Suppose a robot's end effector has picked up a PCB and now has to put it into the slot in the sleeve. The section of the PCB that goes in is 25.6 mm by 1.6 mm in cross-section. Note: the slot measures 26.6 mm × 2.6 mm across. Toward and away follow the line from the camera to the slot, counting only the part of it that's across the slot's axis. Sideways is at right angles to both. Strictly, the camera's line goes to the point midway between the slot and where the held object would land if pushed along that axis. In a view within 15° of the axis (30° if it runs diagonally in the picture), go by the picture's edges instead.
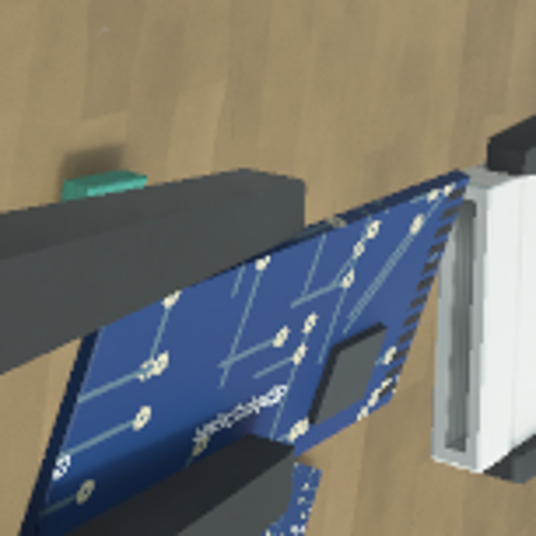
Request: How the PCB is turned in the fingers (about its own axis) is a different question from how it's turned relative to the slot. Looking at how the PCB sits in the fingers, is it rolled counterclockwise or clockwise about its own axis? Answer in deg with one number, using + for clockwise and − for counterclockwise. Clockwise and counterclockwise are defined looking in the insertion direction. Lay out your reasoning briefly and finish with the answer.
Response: Across its tip, its midline runs from [418, 281] to [431, 289]
Square in the fingers, that would run from [418, 283] to [431, 286]
So it's rolled about 18° clockwise
=> 18
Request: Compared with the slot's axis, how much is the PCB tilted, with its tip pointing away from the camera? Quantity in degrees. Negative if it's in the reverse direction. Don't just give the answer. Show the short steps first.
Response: Tip at [424, 285]
50 mm back along its center line: [115, 436]
If it were straight, that would be at [115, 436]
The difference has a component of 0.0 px closer to the camera
At about 9.93 px/mm, that's 0.0 / 9.93 = 0.0 mm
Its back end leans asin(0.0 / 50) = 0° that way
=> 0
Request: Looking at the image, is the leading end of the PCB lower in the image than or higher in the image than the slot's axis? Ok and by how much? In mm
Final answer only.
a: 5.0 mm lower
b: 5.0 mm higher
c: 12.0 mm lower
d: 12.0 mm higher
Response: b
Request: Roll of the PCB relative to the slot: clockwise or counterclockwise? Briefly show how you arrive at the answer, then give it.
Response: Across its tip, its midline runs from [418, 281] to [431, 289]
Matched to the slot, that would run from [418, 283] to [431, 286]
So it's rolled about 18° clockwise
=> Clockwise
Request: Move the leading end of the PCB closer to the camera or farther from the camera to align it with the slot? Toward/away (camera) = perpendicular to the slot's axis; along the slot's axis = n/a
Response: Farther
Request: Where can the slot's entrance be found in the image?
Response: [460, 324]
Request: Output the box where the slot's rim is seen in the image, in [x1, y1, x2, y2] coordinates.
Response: [444, 196, 476, 453]
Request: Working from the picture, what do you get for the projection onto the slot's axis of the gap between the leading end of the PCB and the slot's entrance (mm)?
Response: 9.6
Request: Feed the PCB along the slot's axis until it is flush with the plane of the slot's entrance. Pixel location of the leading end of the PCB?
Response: [467, 264]
